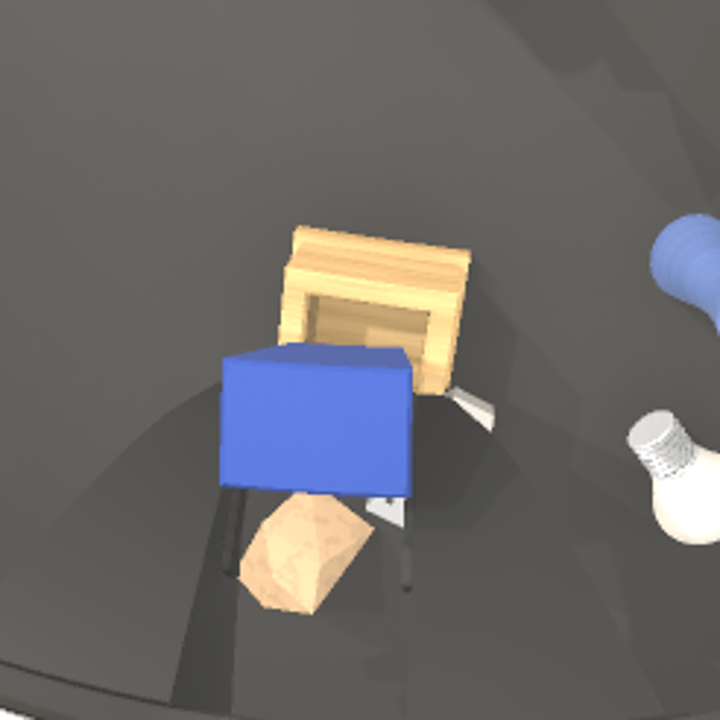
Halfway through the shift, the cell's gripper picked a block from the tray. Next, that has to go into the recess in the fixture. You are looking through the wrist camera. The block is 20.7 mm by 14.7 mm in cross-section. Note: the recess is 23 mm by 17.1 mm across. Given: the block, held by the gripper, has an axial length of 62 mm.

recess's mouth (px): (363, 346)
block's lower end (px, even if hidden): (345, 383)
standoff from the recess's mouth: 7 mm
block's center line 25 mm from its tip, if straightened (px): (326, 452)
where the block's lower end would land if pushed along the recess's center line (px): (350, 367)

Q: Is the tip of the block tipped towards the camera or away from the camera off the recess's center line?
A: away

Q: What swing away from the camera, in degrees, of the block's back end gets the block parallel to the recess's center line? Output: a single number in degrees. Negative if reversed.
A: 22

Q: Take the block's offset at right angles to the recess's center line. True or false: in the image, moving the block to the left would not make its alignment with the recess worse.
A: False

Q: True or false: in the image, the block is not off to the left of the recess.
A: False

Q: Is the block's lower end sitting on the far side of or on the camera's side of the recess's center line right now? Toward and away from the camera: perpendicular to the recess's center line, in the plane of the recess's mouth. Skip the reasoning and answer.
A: far side

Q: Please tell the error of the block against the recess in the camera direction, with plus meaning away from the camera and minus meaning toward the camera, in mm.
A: +5 mm

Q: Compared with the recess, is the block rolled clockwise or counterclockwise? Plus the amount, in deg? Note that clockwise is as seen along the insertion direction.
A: 6 degrees counterclockwise
